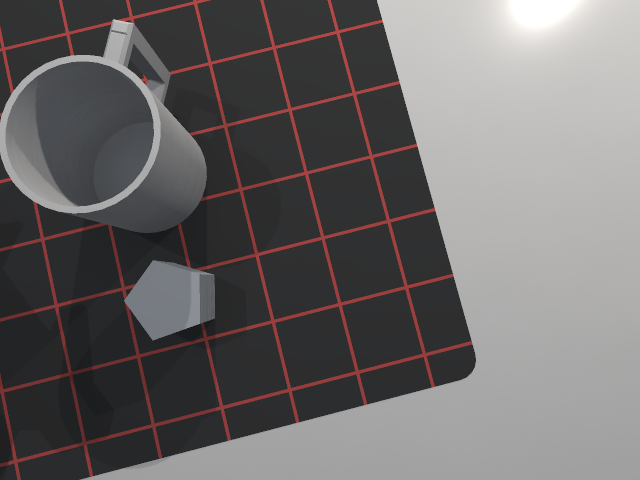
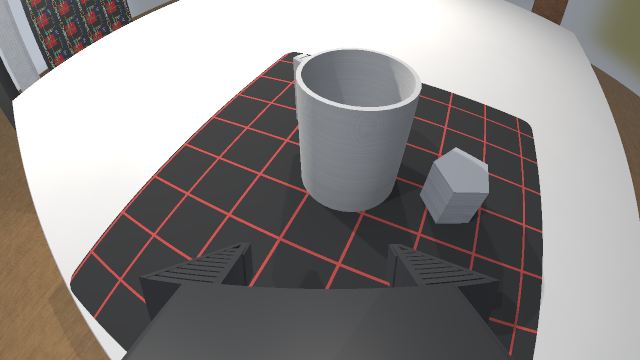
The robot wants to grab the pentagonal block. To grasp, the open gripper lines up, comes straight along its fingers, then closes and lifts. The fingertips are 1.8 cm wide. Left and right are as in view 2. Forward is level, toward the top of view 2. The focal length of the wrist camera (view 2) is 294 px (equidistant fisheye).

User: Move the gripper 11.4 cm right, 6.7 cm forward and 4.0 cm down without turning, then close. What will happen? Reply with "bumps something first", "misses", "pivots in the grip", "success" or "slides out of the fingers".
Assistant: success
